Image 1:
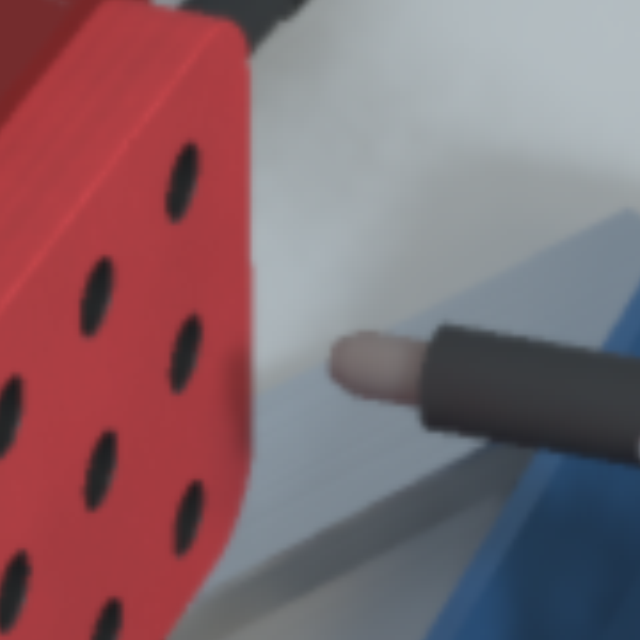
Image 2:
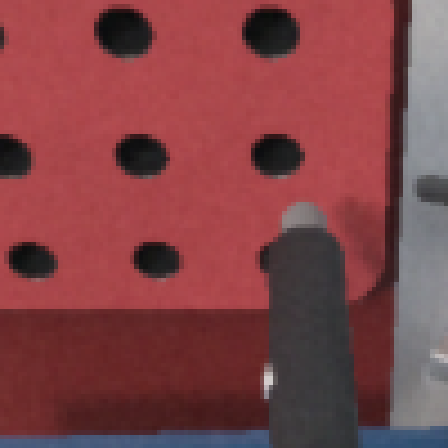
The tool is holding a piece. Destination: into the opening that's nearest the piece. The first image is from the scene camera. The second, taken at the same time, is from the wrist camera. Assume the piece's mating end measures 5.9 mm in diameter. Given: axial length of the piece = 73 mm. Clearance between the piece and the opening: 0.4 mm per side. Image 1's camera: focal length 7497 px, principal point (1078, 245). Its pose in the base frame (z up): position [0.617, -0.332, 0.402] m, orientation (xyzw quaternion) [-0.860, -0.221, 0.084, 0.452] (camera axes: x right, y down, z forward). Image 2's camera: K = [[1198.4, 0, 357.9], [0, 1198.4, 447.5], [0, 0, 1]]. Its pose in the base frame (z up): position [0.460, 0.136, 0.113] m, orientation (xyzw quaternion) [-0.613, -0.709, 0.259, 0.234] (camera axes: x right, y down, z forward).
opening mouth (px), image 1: (185, 353)
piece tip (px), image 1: (335, 359)
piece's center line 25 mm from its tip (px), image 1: (610, 407)
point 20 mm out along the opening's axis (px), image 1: (401, 405)
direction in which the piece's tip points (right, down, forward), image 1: [-0.96, -0.16, 0.22]
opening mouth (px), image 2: (276, 156)
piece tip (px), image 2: (303, 212)
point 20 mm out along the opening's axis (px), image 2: (273, 253)
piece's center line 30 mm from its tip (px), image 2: (311, 373)
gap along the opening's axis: 12.4 mm
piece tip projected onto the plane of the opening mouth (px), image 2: (303, 154)
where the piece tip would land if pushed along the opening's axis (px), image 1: (202, 327)
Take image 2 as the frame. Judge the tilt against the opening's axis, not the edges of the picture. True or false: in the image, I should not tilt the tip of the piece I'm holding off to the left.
True
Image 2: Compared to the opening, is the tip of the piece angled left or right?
Left.
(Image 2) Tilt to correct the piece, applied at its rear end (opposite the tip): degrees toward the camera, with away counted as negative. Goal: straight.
-3°
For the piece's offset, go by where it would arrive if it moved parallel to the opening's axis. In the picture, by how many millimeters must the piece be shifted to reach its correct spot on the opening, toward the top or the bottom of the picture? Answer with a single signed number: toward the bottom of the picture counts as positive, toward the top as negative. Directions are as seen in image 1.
+2.5 mm
